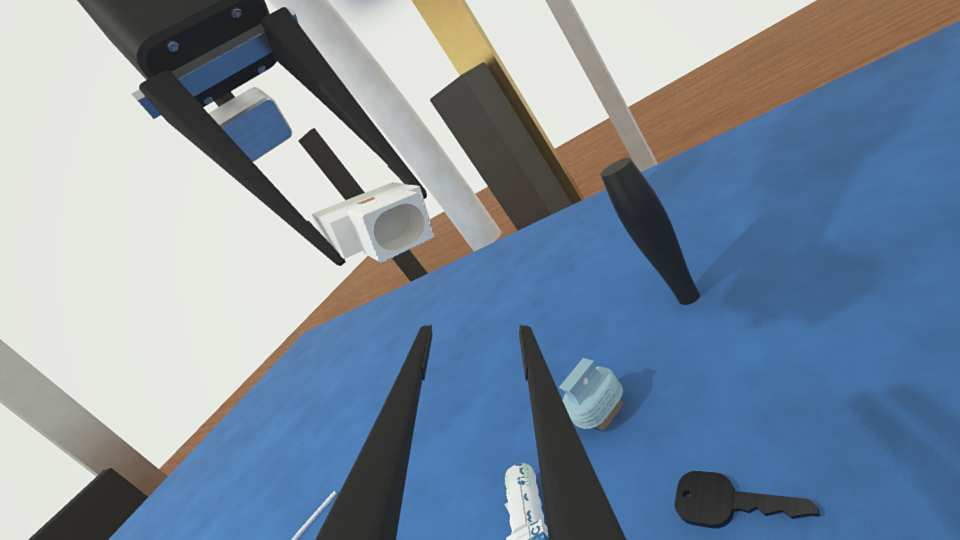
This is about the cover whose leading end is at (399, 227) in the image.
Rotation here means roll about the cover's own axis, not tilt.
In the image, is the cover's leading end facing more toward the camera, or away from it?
toward
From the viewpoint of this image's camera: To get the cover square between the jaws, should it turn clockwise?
no
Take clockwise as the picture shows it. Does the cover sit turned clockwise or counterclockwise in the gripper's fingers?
clockwise
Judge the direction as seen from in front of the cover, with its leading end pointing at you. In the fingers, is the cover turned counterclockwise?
no
